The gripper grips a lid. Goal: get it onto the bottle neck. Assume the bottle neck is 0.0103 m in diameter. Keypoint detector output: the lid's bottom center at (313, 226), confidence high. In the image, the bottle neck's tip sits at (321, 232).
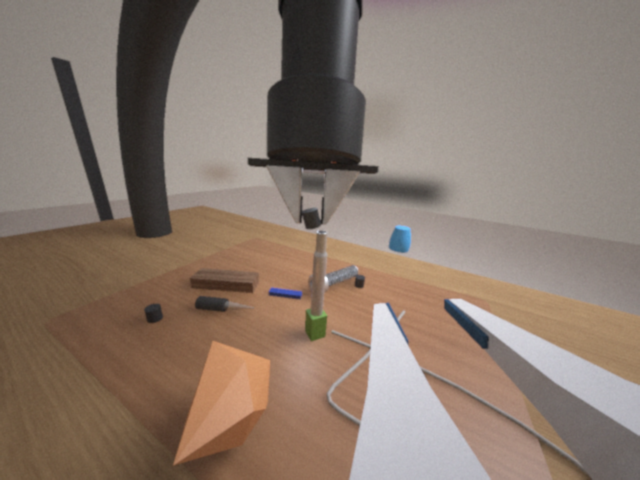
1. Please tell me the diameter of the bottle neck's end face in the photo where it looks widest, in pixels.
11
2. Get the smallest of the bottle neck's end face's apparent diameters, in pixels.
3
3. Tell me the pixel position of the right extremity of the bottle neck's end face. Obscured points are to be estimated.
(327, 232)
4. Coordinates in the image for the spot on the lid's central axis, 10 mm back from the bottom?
(310, 216)
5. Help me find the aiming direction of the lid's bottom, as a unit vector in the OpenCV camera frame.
[0.22, 0.91, 0.35]
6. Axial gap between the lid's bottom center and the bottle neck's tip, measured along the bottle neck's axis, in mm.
3.9 mm
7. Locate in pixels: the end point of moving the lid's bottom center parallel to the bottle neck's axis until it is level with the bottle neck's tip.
(313, 230)
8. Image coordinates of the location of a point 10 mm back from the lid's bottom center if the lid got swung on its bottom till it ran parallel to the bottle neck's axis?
(313, 216)
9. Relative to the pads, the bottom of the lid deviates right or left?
right
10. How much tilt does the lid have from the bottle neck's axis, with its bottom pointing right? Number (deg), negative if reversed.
16
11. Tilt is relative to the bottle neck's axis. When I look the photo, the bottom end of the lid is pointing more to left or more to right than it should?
right
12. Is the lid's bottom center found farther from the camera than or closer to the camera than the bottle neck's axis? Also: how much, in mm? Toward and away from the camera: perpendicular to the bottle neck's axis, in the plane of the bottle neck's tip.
Unclear from this view: probably between 1.0 mm closer and 12.0 mm farther. I'd look again from closer, or from another side.
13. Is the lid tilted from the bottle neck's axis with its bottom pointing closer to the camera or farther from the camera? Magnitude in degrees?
0°
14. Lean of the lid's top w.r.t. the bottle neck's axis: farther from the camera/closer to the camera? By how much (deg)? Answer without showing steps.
0°
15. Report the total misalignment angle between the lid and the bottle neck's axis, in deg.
16
